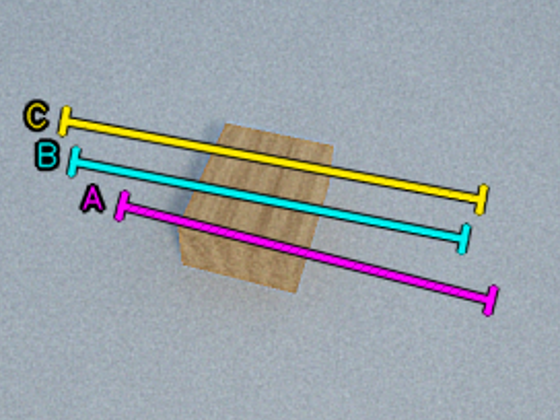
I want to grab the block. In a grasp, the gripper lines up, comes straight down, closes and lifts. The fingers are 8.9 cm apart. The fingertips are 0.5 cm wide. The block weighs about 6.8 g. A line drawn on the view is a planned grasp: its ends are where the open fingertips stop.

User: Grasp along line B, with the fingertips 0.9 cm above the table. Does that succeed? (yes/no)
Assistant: yes
